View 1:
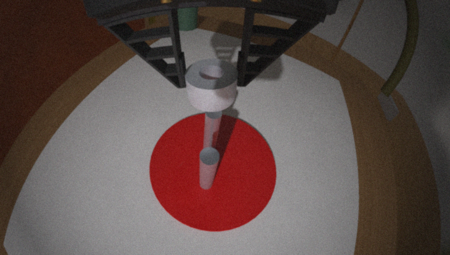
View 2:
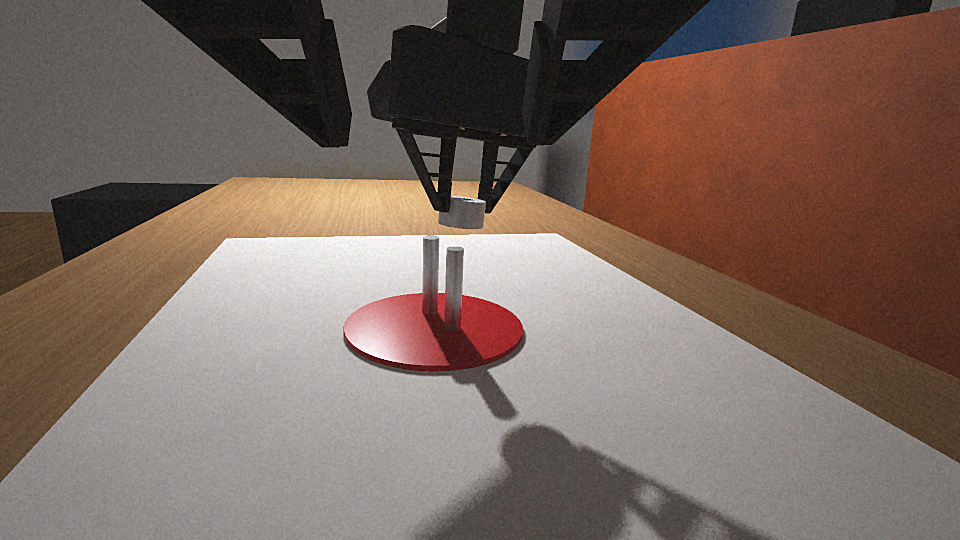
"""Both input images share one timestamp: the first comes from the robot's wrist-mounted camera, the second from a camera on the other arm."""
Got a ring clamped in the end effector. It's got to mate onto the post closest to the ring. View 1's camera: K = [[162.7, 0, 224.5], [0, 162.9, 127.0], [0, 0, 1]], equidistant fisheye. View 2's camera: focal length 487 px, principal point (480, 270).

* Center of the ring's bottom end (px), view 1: (211, 94)
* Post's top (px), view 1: (213, 112)
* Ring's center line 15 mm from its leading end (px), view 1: (211, 75)
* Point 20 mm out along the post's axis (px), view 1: (216, 91)
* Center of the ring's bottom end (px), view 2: (460, 225)
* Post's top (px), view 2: (455, 248)
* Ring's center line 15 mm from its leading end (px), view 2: (462, 202)
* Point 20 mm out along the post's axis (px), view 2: (456, 219)
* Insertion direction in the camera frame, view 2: [-0.05, 0.95, 0.30]
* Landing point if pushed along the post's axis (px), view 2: (459, 248)
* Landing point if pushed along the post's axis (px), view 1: (209, 110)

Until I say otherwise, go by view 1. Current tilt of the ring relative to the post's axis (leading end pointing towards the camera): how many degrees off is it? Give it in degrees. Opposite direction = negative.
-1

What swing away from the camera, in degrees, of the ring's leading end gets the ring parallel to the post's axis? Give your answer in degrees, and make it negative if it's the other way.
-1

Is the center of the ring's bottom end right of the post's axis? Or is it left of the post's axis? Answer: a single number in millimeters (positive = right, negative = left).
-2.8

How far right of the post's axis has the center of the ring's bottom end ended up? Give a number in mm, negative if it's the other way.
-2.8

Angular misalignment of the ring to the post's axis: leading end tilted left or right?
Right

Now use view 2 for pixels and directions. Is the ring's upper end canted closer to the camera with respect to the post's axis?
No

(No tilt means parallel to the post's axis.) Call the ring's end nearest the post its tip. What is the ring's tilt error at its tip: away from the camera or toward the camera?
The tip is off by 4° toward the camera.
